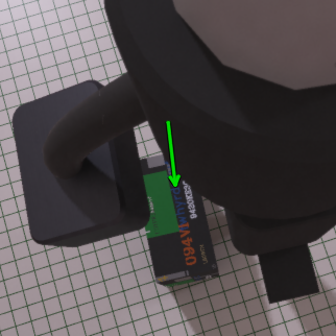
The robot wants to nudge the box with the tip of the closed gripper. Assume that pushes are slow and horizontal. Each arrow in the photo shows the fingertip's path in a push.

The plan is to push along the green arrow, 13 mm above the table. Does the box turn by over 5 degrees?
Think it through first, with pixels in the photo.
The push goes from (168, 122) to (175, 184).
In the photo, it goes mostly down.
The center of mass is at (178, 222). Projected to the push's height, it's at (180, 226).
The push's line passes through the center of mass.
Pushing down, through the center of mass, slides it with almost no turn.
Answer: No
